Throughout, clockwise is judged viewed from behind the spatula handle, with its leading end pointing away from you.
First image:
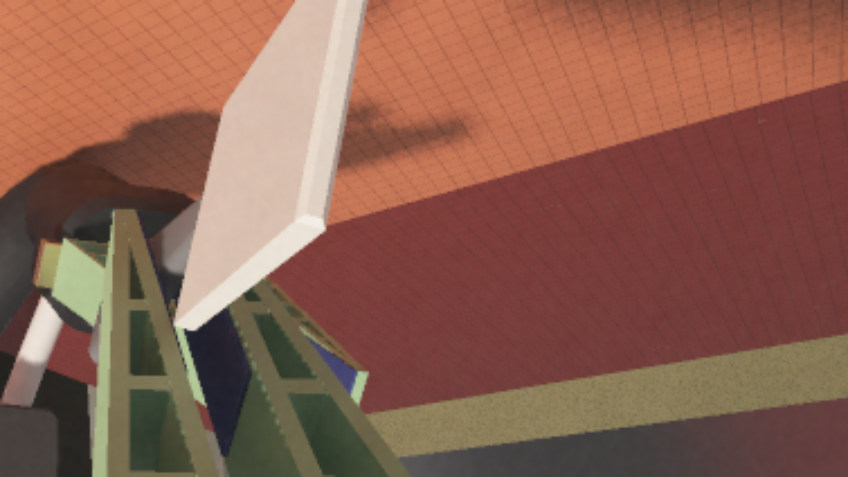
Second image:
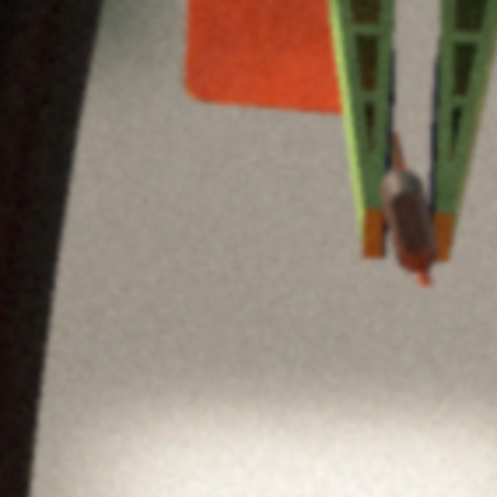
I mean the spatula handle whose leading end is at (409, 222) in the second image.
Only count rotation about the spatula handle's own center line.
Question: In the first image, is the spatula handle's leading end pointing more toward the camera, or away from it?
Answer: away
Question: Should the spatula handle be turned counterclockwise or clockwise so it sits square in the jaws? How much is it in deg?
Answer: counterclockwise, 16 deg
